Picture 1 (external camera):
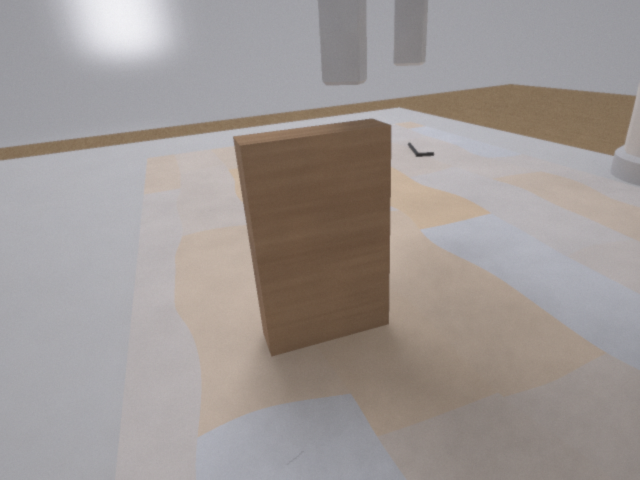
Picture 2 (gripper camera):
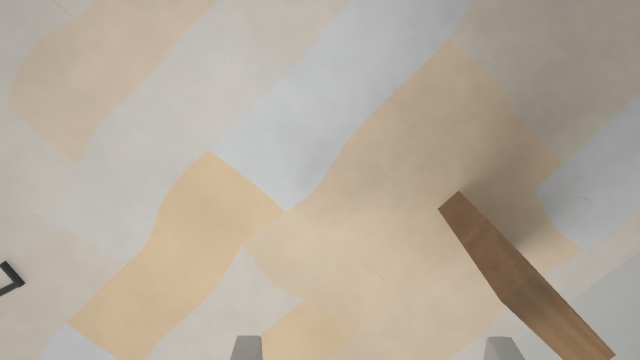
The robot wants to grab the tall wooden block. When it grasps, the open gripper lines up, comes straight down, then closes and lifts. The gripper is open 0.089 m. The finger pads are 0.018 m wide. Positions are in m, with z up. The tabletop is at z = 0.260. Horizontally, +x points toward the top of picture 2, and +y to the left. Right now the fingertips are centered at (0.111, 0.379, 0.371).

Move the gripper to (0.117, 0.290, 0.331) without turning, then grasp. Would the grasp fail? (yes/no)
no

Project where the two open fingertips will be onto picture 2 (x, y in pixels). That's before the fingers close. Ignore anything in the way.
(454, 283) and (635, 283)

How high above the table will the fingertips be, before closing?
0.071 m

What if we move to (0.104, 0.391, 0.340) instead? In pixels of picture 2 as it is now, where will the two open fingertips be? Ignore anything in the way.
(248, 314) and (431, 315)

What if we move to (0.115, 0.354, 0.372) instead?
(324, 346) and (548, 348)

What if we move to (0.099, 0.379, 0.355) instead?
(269, 346) and (465, 347)

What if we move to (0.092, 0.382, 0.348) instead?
(265, 346) and (452, 347)

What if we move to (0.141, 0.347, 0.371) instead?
(342, 288) and (577, 289)

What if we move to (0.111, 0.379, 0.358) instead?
(267, 329) and (471, 330)

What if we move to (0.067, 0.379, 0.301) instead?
(283, 322) and (428, 323)
